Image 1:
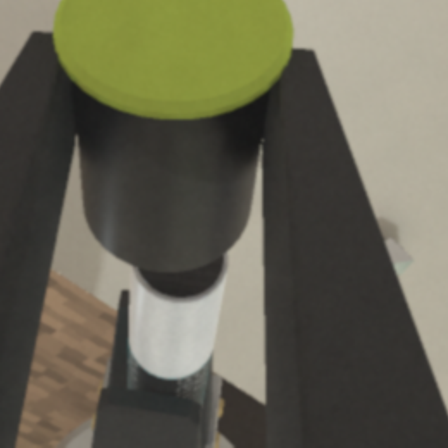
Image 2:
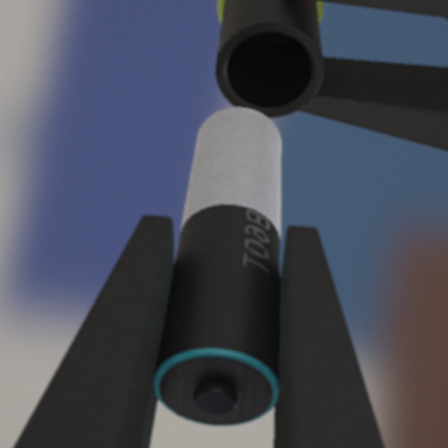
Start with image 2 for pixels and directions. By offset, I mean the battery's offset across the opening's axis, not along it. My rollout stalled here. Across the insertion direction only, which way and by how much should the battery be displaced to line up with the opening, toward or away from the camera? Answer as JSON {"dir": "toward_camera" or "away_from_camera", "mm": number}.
{"dir": "toward_camera", "mm": 1.5}
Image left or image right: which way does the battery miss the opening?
Image left
